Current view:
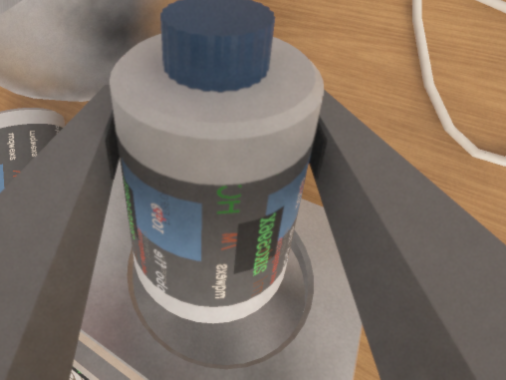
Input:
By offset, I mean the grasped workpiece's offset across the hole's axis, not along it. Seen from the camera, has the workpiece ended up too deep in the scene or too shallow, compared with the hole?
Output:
Too shallow
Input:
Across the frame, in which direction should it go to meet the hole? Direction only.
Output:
right
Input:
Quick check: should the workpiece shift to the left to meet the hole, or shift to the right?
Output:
It should shift to the right.
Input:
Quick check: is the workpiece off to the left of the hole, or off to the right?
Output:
It's off to the left.
